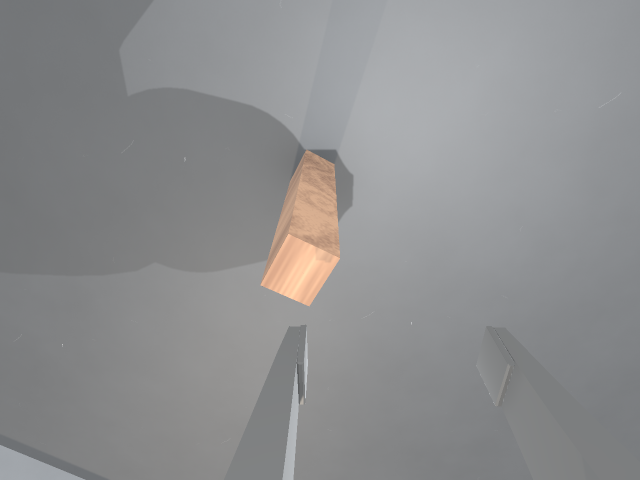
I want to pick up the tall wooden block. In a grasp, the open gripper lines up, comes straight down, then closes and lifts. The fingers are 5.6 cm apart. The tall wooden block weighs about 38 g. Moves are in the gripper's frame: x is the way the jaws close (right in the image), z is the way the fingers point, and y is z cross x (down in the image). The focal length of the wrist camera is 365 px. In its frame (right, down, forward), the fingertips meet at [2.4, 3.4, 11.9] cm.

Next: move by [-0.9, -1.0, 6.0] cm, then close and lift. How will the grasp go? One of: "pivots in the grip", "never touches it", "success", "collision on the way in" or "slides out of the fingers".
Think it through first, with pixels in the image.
Open fingertips: [293, 234] and [415, 234]
Their height above the table: 8.8 cm
Way in: a finger hits the tall wooden block at [285, 295].
Answer: collision on the way in
